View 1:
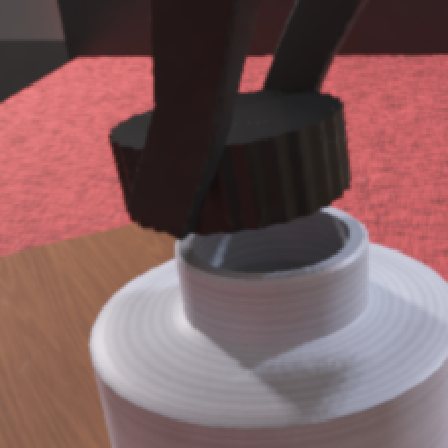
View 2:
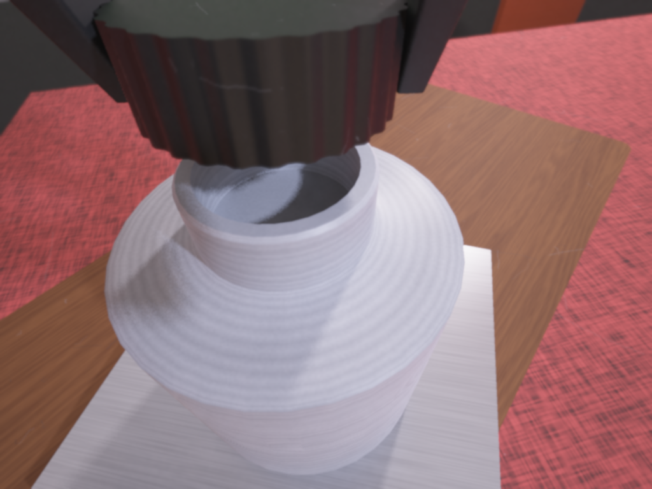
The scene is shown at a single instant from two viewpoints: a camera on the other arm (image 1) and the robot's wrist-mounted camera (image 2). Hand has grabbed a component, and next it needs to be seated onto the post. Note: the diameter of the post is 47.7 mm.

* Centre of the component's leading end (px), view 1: (241, 192)
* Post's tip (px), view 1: (272, 236)
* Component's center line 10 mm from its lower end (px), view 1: (234, 152)
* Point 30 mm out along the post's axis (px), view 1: (261, 117)
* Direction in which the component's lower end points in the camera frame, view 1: [0.10, 0.89, 0.45]
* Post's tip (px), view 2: (276, 163)
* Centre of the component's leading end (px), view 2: (269, 103)
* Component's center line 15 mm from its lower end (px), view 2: (260, 23)
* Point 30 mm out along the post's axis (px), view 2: (251, 12)
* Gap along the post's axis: 11.1 mm
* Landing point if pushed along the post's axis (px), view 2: (276, 146)
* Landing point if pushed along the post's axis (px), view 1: (245, 234)

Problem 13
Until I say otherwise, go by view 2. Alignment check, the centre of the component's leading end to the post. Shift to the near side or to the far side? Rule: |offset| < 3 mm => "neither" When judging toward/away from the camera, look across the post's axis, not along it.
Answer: Near side

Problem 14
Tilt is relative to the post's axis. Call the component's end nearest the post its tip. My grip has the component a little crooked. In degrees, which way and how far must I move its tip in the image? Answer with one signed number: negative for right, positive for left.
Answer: -2°

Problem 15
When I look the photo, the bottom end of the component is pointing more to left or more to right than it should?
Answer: left

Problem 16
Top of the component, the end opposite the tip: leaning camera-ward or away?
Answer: Away

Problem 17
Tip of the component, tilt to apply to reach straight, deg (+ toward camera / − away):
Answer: -5°

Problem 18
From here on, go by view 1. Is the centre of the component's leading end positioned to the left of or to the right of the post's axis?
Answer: Left

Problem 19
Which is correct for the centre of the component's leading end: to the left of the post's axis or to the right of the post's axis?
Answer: Left
